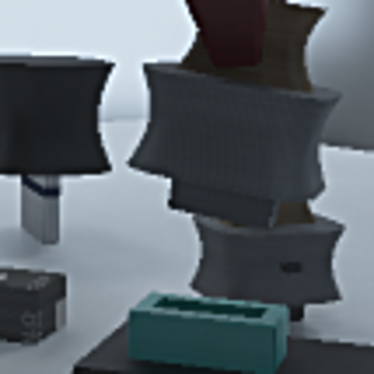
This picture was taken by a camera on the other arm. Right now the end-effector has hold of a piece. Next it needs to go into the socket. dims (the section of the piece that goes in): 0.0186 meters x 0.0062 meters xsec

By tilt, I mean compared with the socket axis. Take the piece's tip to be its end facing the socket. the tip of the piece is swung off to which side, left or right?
left
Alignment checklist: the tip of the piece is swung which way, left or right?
left
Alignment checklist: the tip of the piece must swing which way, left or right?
right
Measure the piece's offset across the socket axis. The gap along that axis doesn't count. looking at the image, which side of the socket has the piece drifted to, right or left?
right
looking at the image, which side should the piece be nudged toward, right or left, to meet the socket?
left
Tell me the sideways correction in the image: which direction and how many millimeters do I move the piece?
Left, 1.4 mm
